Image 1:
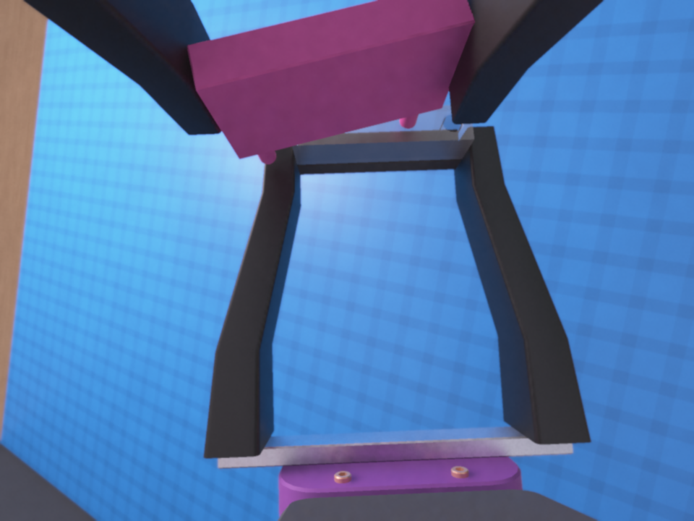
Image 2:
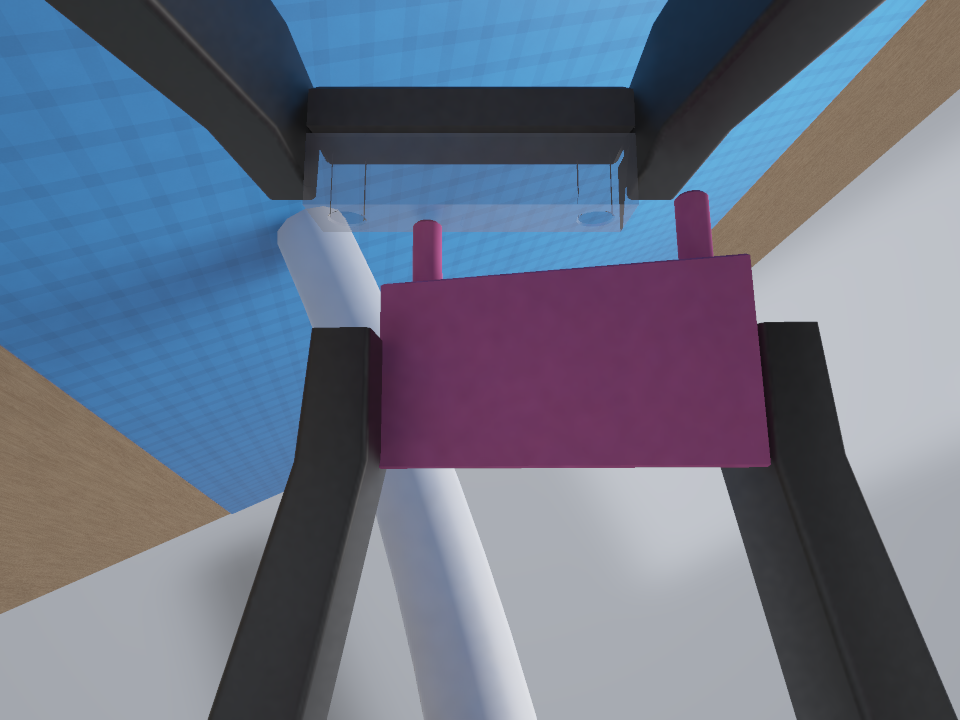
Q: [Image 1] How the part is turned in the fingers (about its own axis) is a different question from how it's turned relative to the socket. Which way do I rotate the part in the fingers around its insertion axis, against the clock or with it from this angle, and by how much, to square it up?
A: With the clock, 13°

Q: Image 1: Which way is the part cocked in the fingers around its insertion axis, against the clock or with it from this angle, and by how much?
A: Against the clock, 13°

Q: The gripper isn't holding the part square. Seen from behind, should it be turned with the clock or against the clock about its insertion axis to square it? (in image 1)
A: It should be turned with the clock.

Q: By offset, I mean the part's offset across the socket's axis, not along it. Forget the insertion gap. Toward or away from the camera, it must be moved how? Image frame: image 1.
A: Away from the camera

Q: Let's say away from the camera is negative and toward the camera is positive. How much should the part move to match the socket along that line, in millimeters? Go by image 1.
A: -6.6 mm

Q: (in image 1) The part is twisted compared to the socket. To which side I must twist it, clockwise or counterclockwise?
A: Clockwise

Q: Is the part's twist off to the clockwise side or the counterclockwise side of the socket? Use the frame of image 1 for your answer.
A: counterclockwise

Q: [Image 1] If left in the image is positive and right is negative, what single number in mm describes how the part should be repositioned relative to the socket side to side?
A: -14.1 mm
